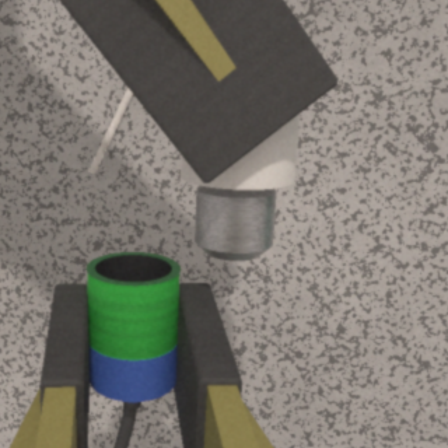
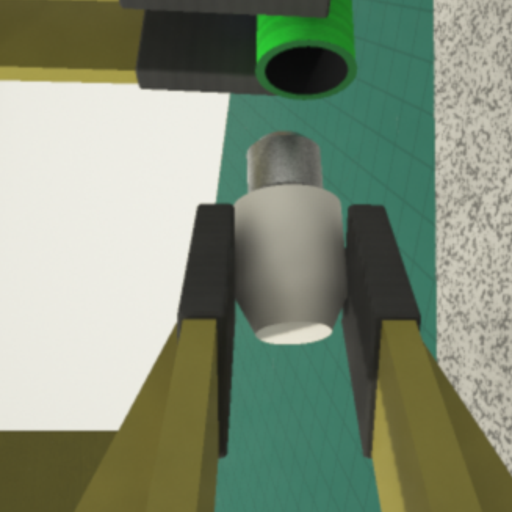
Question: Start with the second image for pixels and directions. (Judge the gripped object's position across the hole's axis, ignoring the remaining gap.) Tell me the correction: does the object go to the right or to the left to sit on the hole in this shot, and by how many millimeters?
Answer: To the right, 5 millimeters
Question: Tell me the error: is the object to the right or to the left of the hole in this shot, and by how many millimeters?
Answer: To the left, 5 millimeters
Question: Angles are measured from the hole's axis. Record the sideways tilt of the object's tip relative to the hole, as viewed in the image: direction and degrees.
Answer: Left, 2°
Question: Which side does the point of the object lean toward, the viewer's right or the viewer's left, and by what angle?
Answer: The viewer's left, 2°
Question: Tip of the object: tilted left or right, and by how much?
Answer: Left by 2°
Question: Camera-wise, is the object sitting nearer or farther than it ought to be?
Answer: farther
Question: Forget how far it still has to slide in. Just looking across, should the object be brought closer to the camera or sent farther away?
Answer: closer
